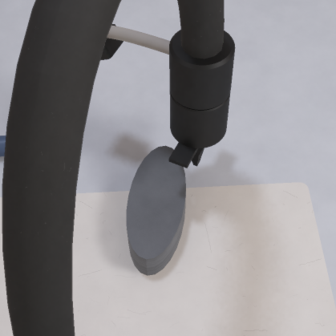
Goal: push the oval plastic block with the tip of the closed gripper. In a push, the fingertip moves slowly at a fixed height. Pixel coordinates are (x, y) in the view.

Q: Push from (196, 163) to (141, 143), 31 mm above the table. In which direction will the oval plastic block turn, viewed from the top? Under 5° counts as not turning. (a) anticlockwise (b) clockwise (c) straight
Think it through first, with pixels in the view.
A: In the view, it goes mostly left.
The center of mass is at (156, 208). Projected to the push's height, it's at (156, 203).
The push's line passes above the center of mass.
Pushing left, above the center of mass, turns it counterclockwise.
Answer: a
